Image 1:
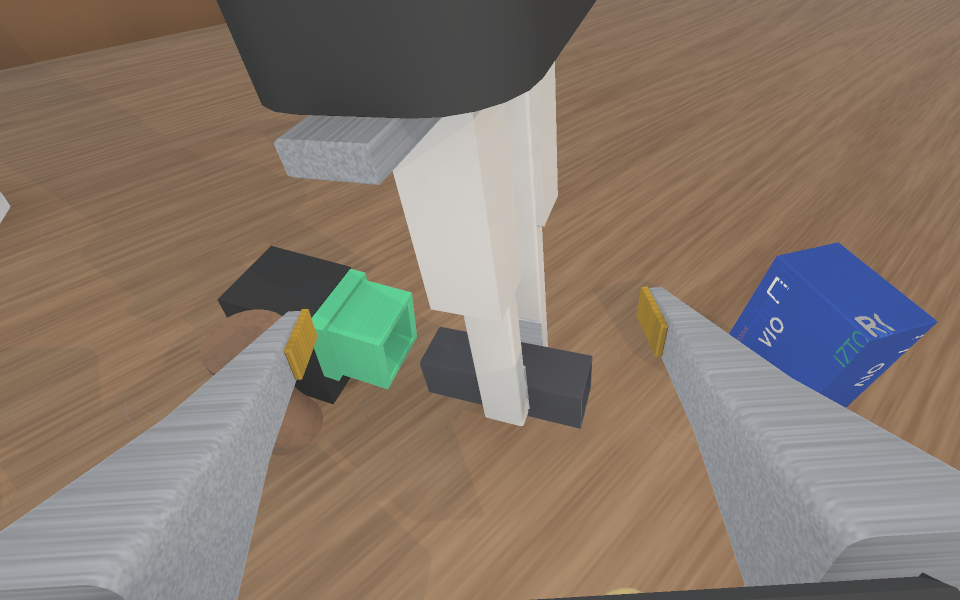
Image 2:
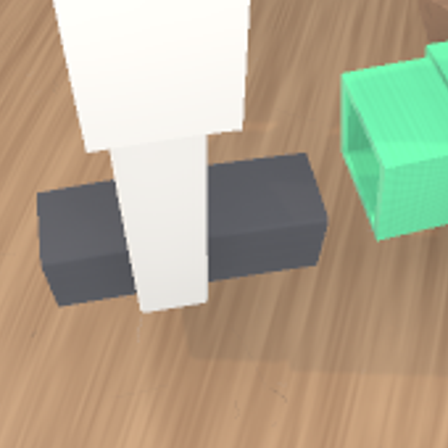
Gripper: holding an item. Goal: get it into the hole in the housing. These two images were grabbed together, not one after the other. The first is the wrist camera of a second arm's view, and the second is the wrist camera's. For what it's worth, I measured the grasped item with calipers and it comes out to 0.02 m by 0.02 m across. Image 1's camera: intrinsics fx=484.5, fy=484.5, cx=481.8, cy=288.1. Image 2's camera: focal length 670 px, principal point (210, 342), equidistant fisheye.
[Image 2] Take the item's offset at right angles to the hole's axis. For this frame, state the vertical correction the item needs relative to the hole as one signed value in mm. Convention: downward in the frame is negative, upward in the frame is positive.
+8.8 mm

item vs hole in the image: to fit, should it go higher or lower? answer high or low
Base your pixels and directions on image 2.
high

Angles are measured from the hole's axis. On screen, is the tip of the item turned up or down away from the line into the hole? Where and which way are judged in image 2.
down

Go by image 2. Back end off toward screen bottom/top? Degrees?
Toward screen top, 6°

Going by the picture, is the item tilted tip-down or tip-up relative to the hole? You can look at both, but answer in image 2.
tip-down

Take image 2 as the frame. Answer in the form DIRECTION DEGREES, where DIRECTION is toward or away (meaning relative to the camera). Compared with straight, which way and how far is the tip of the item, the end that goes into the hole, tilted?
away 7

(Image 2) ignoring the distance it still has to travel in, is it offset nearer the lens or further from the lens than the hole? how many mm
further from the lens, 6.7 mm

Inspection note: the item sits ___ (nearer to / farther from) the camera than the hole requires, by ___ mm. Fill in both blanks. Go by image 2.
Farther from, 6.7 mm
